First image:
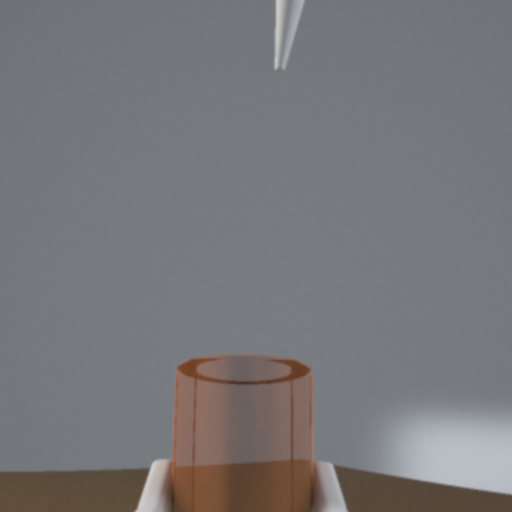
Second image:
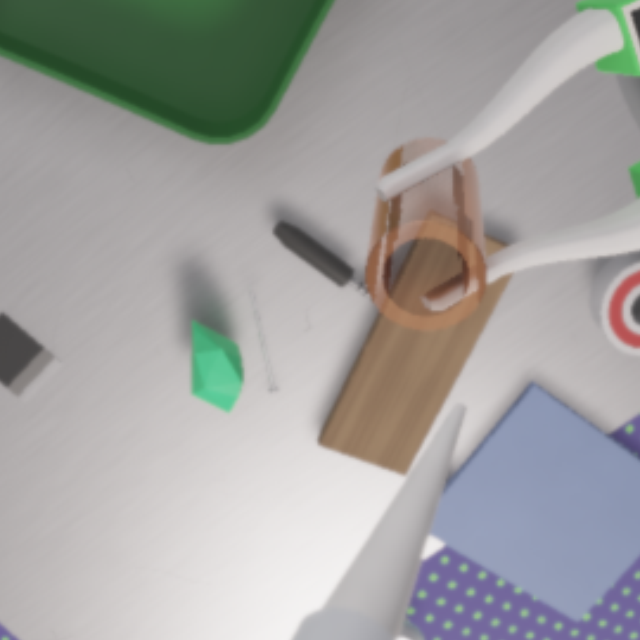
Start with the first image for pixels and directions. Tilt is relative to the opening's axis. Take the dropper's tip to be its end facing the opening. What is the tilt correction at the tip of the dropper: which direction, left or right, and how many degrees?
Right, 5°
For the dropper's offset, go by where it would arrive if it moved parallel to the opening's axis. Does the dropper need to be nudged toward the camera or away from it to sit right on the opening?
Away from it
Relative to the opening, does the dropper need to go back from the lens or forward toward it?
Back from the lens, 8.1 mm.
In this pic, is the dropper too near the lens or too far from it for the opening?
Too near
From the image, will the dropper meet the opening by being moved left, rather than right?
Yes
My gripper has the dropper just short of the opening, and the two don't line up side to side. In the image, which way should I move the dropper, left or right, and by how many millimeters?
Left, 6.0 mm
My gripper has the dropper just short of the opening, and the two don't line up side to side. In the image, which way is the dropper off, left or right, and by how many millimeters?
Right, 6.0 mm
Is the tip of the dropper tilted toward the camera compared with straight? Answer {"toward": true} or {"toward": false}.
{"toward": true}
